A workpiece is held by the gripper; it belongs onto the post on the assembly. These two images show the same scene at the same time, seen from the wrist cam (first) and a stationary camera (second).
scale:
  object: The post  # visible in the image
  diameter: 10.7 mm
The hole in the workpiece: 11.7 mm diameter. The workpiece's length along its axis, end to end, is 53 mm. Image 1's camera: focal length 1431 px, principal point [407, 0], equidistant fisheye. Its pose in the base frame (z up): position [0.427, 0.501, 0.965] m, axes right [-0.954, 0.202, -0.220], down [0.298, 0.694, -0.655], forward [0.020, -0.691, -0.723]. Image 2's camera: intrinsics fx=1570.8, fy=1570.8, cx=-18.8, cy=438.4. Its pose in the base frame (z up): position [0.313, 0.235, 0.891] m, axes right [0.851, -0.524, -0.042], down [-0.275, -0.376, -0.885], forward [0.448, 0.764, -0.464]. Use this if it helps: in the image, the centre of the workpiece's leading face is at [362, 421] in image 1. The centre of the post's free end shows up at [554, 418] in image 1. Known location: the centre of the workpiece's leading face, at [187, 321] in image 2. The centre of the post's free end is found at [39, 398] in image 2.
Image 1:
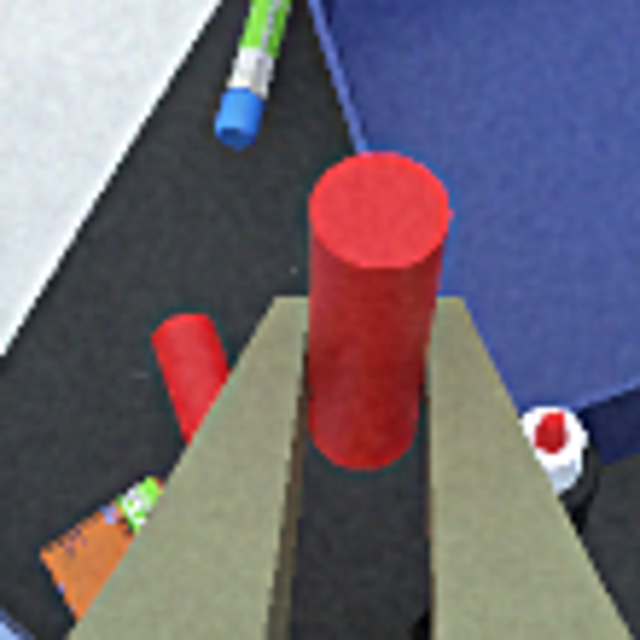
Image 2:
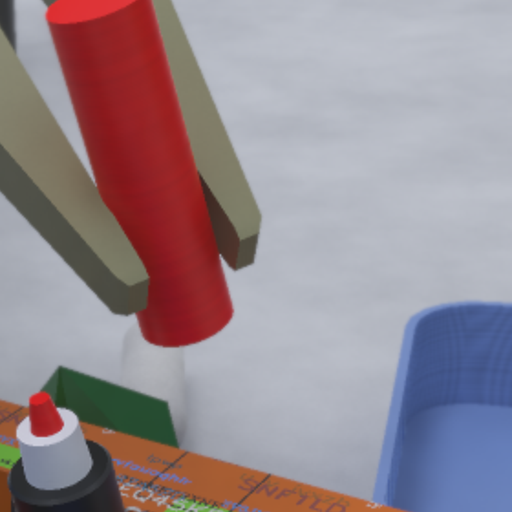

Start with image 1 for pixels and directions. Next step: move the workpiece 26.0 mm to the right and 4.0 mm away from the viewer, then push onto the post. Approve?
No. Swing the workpiece's back end 3° to the left and 3° away from the viewer, pivoting on its leading end. Then make that move, and push it straight on.
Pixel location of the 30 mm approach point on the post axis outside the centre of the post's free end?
[579, 301]
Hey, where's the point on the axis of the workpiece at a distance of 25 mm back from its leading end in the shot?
[369, 334]
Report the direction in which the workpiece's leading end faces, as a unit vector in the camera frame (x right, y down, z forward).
[-0.06, 0.67, 0.74]
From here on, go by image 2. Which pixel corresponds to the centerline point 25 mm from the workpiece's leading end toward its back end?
[146, 178]
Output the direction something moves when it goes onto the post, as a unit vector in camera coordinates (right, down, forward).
[0.25, 0.79, 0.56]
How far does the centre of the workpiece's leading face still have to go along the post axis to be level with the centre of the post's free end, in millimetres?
1.3 mm
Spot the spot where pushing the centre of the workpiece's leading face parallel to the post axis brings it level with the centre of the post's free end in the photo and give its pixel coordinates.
[188, 328]
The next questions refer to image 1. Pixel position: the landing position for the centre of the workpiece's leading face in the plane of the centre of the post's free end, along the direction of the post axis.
[362, 425]
